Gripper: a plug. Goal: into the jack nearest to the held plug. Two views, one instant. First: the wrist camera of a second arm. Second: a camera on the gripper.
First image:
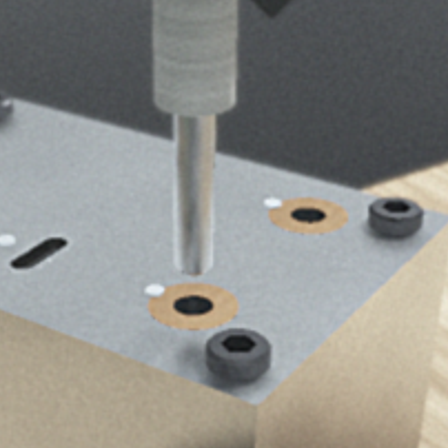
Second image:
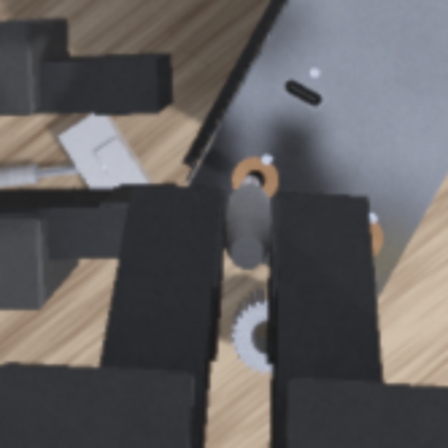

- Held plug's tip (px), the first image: (193, 269)
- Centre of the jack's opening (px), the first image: (193, 305)
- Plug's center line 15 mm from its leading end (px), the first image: (194, 131)
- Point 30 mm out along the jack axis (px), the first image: (194, 23)
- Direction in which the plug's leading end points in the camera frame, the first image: [0.00, 0.79, 0.61]
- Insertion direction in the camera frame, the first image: [0.00, 0.79, 0.61]
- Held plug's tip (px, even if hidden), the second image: (250, 185)
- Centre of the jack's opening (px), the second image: (255, 179)
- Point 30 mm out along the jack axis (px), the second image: (254, 212)
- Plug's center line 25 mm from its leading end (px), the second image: (248, 213)
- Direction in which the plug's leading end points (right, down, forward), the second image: [0.01, 0.00, 1.00]
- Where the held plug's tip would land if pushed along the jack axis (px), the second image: (250, 180)
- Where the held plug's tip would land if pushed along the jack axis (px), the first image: (193, 310)
